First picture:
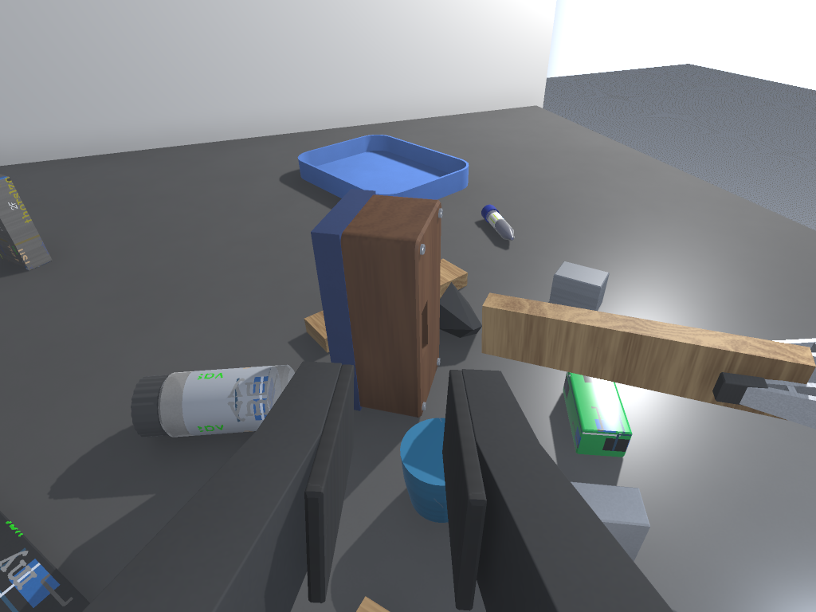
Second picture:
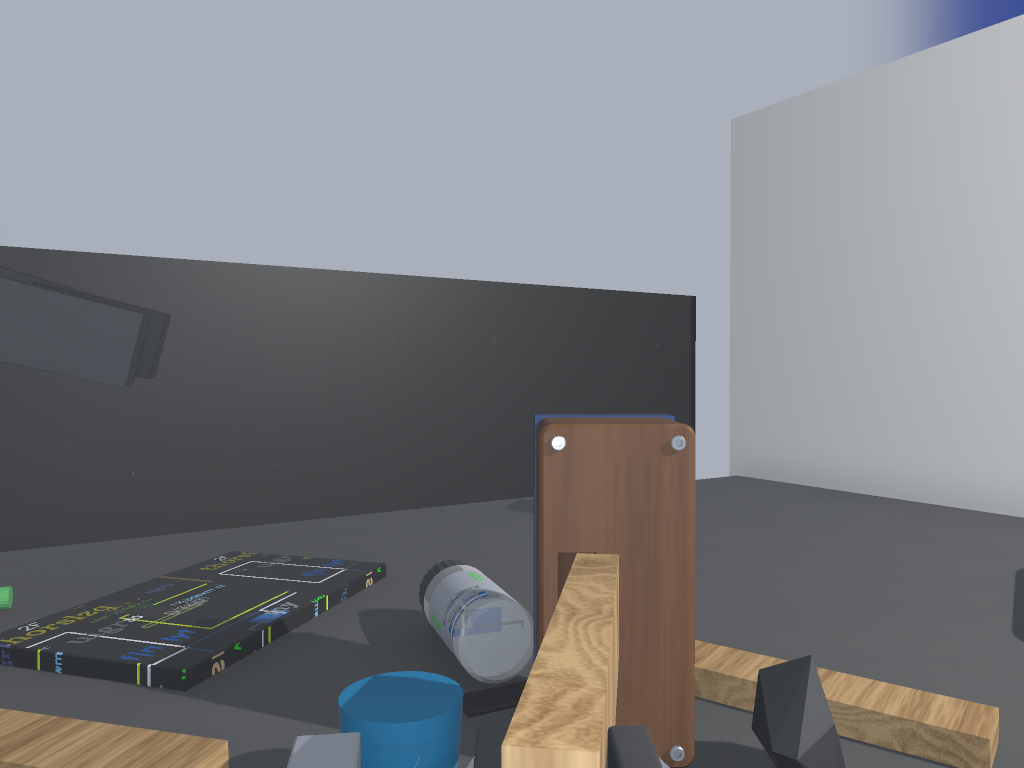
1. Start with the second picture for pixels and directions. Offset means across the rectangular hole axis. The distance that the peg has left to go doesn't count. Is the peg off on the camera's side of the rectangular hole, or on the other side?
the camera's side
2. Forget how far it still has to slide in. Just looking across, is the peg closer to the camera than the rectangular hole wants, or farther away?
closer
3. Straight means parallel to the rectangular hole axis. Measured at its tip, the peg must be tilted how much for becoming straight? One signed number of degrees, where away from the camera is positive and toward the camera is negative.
-6°
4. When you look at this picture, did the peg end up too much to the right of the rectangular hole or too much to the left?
right
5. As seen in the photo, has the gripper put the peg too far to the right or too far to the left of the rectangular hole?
It has put it too far to the right.
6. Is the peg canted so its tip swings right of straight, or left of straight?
Right
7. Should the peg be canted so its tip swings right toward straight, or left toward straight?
Left
